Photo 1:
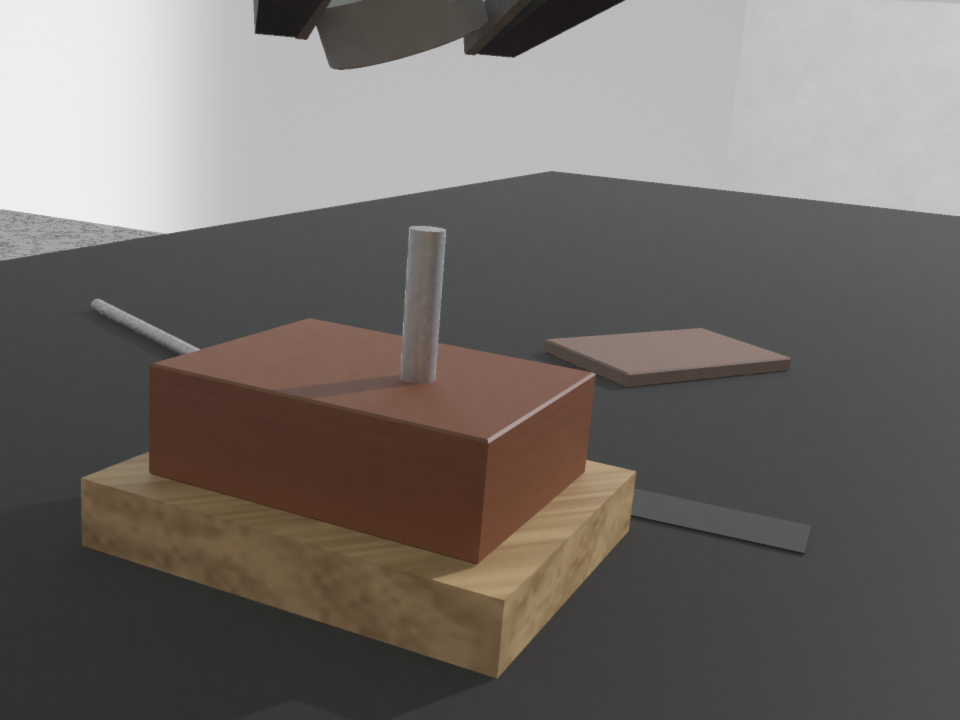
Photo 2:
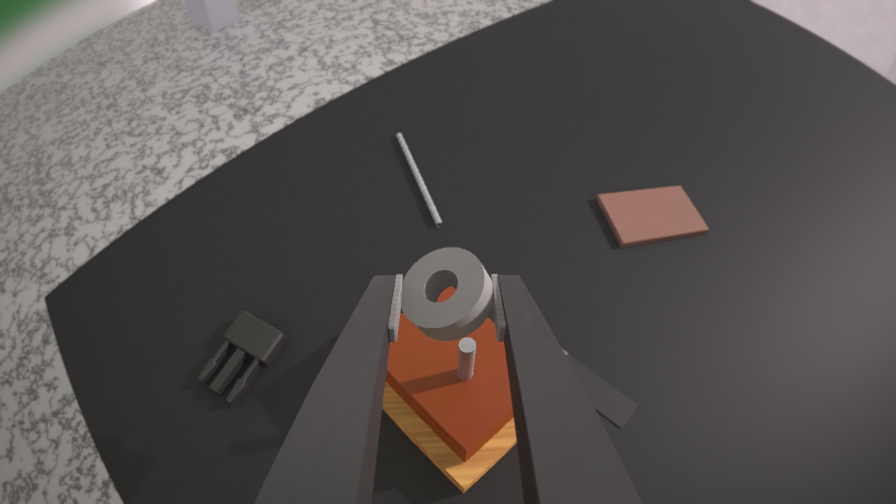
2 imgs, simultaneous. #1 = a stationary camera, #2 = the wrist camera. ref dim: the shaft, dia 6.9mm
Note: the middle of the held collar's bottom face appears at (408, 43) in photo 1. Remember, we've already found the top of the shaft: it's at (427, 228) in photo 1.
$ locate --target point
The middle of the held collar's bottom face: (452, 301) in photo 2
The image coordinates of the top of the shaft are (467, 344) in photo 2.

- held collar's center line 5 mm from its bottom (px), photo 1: (400, 15)
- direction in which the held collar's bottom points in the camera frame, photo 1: [0.26, 0.87, 0.42]
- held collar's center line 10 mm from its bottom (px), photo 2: (441, 286)
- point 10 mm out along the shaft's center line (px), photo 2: (468, 332)
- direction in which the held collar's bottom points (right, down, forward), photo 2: [0.38, 0.54, 0.75]
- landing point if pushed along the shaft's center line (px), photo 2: (452, 345)
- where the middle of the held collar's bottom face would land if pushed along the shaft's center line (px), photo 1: (397, 228)

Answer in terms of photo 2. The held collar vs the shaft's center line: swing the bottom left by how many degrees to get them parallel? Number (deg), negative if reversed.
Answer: 22

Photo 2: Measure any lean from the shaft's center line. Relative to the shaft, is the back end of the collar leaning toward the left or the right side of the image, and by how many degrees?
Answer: Toward the left side, 22 degrees

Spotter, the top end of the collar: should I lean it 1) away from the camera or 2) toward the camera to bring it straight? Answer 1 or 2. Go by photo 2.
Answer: 1

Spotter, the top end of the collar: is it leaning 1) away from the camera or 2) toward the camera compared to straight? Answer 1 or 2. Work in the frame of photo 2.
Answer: 2

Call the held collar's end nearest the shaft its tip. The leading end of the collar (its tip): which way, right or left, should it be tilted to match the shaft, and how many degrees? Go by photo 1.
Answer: Left, 20°
